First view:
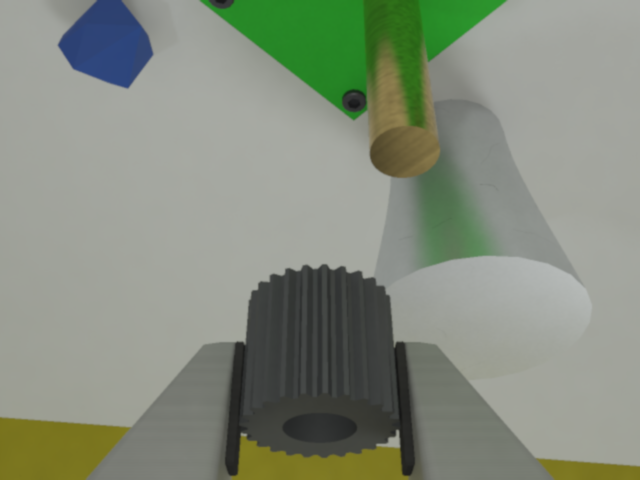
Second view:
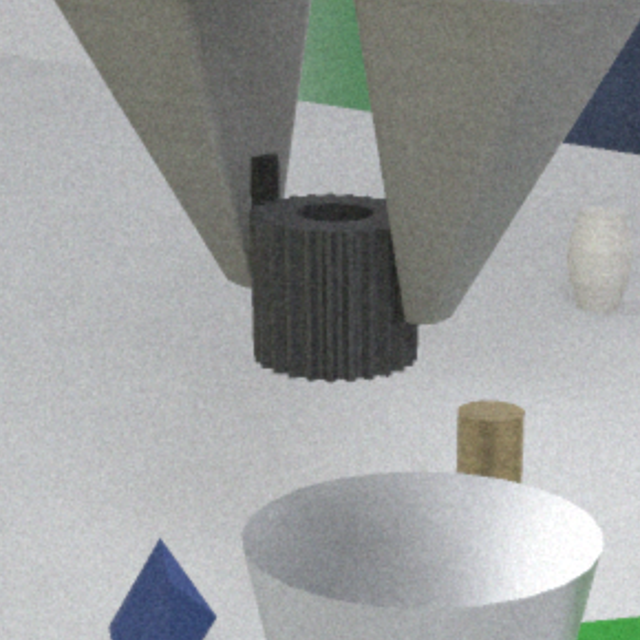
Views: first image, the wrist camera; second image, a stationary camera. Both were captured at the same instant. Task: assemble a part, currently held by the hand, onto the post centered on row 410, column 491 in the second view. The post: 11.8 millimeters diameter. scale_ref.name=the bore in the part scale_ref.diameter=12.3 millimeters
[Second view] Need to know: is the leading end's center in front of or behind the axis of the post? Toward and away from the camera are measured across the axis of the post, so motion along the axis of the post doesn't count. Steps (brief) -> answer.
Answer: The second view: leading end at [336, 355], post at [491, 410]
The first view: leading end at [319, 305], post at [404, 152]
Let g be the gap along the axis, d the offset away from the second view's camera, and s the offset to the right in the second view
s ≈ -26.1 mm
In the second view it looks 8.1 mm out along the axis: 0.95 g + 0.31 d + 0.01 s = 8.1
In the first view it looks 26.3 mm out along the axis: 0.68 g - 0.67 d - 0.3 s = 26.3
Solving: g = 13.4 mm, d = -14.0 mm
Answer: in front
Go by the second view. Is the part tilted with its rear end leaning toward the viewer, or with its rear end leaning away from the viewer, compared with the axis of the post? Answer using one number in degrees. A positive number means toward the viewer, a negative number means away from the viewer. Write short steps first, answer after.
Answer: If it were straight, the part would be seen about 74° from end-on
It's seen about 72° from end-on
Its rear end leans 74 - 72 = 2° toward the viewer, so its leading end points away from the viewer
Answer: 2
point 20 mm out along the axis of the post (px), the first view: [412, 243]
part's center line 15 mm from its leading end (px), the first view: [319, 379]
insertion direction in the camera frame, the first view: [0.02, -0.76, 0.65]
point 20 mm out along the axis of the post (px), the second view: [494, 299]
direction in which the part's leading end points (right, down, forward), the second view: [-0.05, 0.92, 0.38]
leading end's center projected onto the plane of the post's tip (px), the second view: [336, 434]
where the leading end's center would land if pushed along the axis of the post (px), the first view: [321, 249]
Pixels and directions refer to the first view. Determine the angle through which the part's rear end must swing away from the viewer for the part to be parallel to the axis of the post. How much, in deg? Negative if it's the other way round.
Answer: -2
